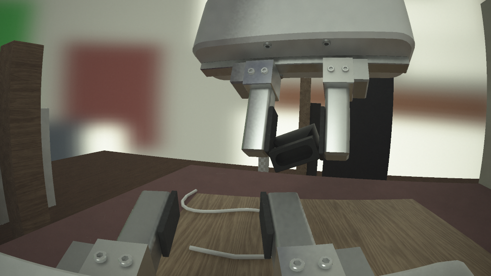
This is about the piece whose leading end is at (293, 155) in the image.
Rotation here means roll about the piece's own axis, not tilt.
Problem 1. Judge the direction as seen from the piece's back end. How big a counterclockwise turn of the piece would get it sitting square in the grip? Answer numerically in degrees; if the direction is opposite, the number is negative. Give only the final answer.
+19.9

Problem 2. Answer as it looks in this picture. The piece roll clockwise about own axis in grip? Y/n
no

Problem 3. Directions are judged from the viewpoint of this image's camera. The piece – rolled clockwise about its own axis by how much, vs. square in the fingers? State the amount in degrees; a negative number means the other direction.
-19.9

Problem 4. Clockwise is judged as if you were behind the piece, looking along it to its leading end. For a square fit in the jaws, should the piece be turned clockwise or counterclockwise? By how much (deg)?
counterclockwise, 19.9 degrees
